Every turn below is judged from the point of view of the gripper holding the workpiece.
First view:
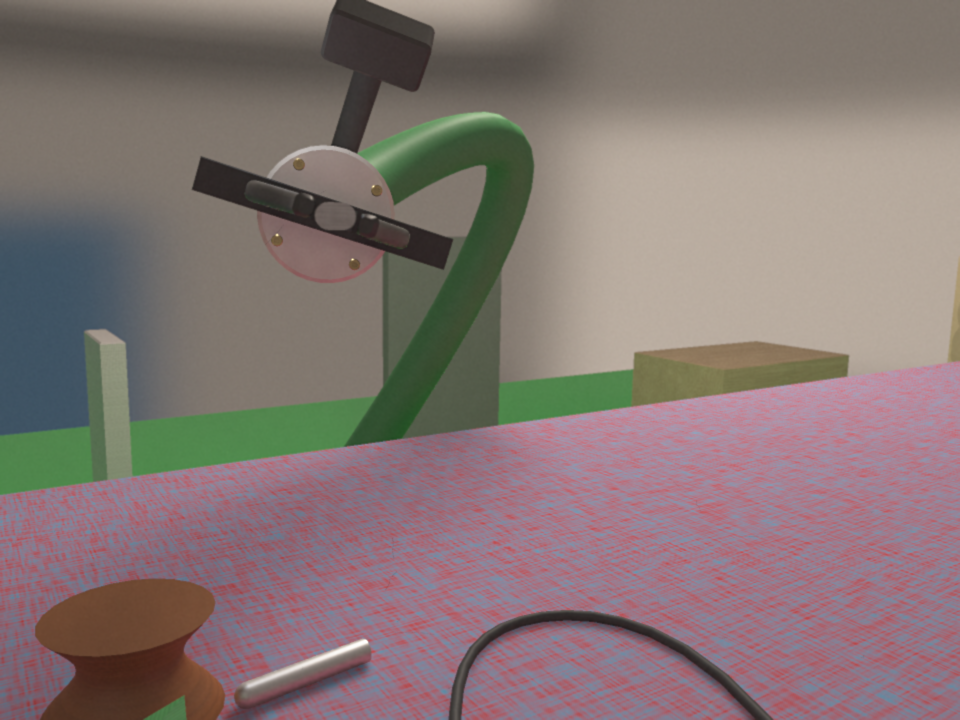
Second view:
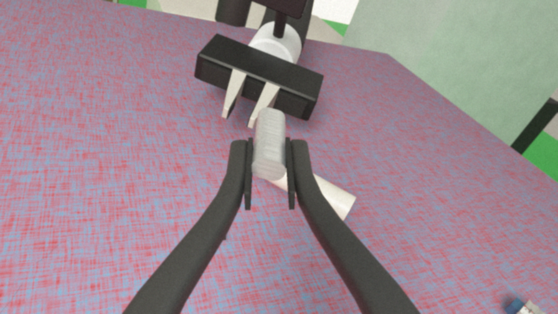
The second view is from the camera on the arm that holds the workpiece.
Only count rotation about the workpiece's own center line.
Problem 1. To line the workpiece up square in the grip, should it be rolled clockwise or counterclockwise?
counterclockwise
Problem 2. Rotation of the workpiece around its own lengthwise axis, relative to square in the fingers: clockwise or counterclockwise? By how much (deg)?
clockwise, 17°
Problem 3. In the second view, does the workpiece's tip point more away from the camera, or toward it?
away
